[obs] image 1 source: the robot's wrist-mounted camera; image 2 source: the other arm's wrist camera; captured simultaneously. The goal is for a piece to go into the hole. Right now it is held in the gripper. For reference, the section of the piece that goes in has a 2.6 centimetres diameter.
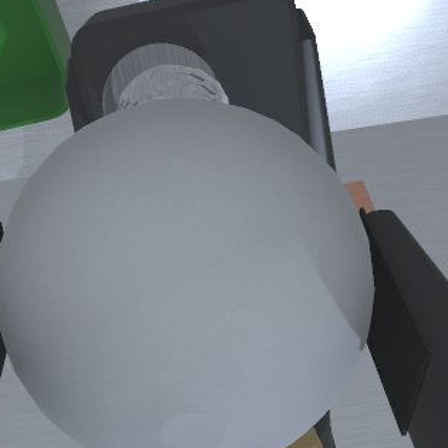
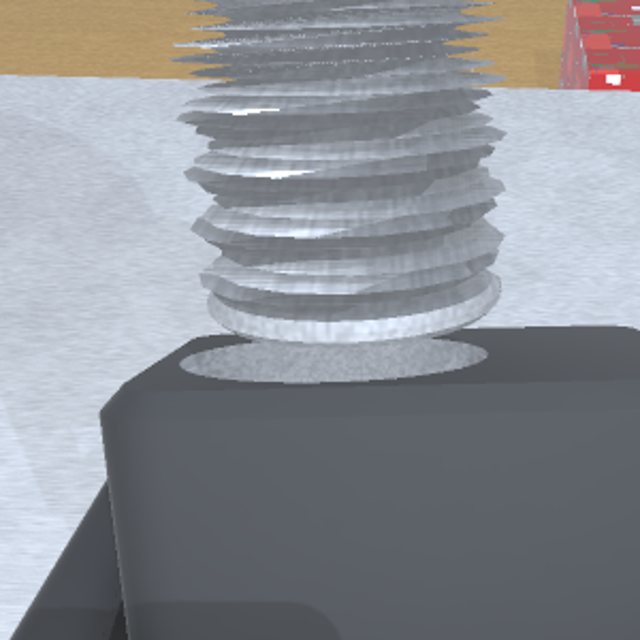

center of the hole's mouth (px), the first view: [162, 105]
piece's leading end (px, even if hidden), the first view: [172, 117]
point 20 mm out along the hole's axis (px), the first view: [161, 129]
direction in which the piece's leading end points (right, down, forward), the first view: [-0.03, -0.62, 0.79]
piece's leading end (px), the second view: [355, 304]
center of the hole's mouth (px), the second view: [335, 355]
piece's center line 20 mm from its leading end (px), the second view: [338, 46]
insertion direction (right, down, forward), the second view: [0.02, 0.95, 0.31]
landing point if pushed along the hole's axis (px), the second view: [357, 358]
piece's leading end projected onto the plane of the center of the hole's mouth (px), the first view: [172, 112]
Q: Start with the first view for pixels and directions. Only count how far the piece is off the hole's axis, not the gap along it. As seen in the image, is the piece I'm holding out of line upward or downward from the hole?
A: downward
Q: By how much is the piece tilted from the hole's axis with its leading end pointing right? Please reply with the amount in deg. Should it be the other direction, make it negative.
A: -1
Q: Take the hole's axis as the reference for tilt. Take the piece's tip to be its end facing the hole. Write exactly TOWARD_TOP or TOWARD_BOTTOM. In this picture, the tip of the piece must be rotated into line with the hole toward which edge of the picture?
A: TOWARD_BOTTOM
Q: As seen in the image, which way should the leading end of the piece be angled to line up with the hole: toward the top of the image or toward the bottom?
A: bottom
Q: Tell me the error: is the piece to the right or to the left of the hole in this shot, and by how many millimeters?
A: To the right, 2.4 millimeters
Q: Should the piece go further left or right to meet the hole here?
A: left
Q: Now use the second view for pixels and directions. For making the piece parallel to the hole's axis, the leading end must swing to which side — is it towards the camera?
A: yes
